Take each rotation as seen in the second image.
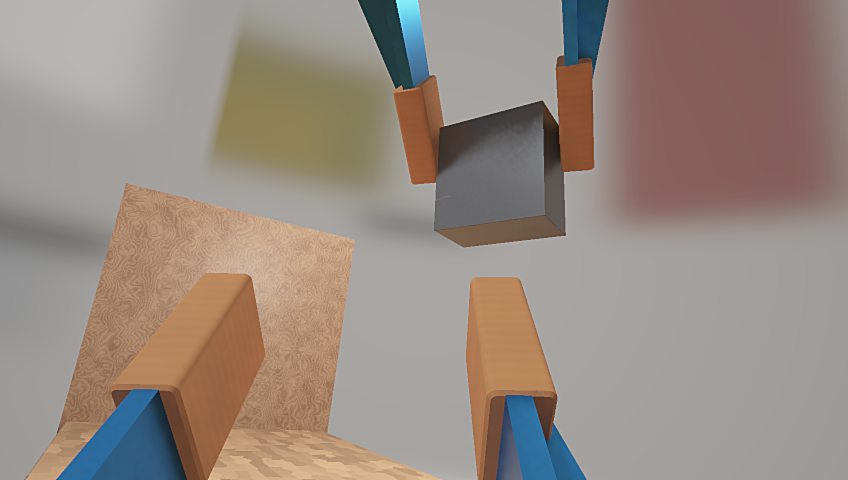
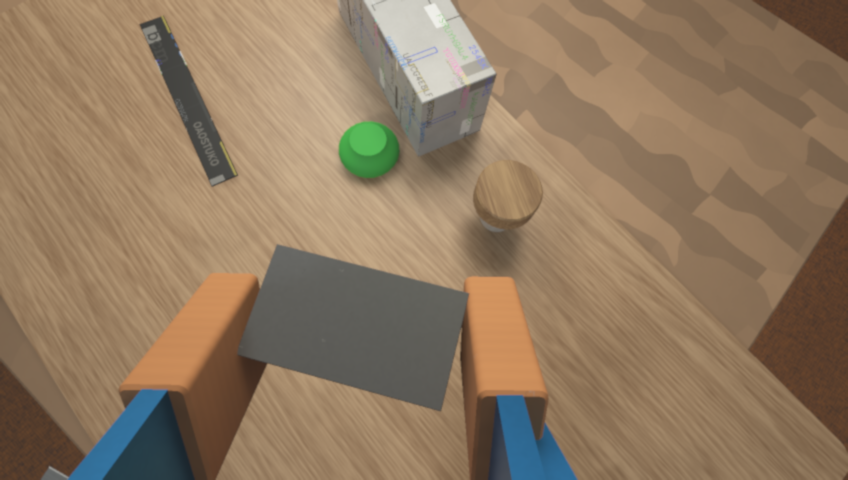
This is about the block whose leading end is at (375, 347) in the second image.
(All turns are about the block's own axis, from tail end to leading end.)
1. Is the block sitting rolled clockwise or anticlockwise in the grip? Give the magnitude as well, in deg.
14° clockwise
